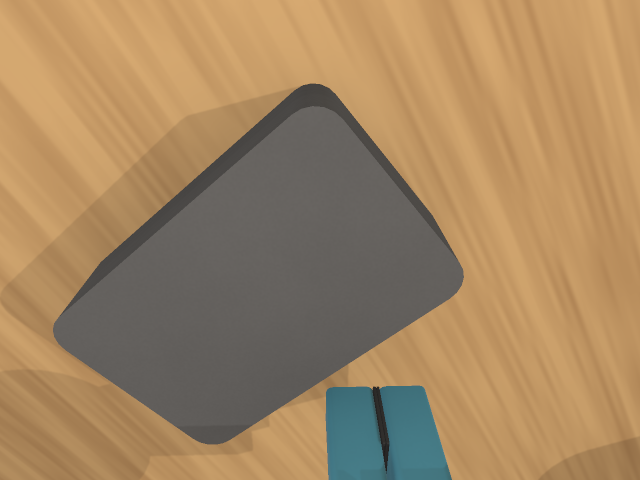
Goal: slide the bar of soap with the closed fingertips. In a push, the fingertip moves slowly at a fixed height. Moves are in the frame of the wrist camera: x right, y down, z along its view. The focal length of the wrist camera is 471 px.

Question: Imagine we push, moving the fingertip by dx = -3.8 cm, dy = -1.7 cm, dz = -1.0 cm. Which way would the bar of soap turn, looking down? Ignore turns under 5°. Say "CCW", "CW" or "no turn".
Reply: CW

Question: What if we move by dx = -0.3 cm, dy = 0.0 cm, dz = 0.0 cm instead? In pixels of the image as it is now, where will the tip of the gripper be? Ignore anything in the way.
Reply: [363, 404]

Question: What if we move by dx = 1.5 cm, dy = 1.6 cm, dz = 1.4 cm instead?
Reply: [414, 437]

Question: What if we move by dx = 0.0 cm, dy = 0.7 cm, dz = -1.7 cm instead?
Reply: [381, 452]

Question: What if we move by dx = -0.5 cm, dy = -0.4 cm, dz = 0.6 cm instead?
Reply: [355, 384]
